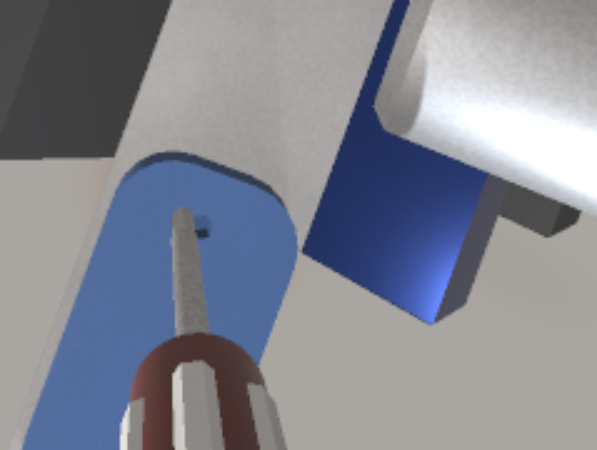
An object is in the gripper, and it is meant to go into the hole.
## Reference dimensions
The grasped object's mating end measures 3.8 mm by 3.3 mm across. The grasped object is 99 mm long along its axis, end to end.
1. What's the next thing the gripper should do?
Roll the object 20° clockwise, as seen from its back end. Move the object 2.7 mm right and 3.2 mm farther from the camera. Then slide it straight in.
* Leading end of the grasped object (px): (182, 218)
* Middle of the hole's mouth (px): (200, 227)
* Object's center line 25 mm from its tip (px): (188, 280)
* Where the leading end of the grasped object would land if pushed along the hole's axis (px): (181, 209)
